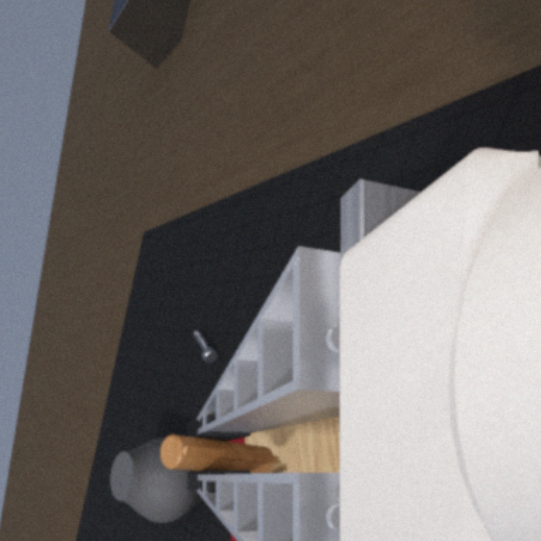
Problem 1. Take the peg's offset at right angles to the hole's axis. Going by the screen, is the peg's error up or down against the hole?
The error is up on the screen.
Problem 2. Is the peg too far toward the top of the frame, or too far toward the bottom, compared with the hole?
Too far toward the top
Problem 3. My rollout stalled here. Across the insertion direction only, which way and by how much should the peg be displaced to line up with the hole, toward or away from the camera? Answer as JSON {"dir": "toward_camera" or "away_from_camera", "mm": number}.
{"dir": "away_from_camera", "mm": 11.6}
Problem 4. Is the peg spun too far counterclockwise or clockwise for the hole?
Clockwise
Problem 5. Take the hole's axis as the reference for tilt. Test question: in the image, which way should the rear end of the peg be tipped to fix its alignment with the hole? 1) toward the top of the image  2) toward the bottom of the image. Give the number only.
1
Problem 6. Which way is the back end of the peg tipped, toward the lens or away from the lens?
Toward the lens
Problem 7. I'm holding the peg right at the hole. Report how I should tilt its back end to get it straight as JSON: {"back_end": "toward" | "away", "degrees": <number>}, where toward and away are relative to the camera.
{"back_end": "away", "degrees": 5}
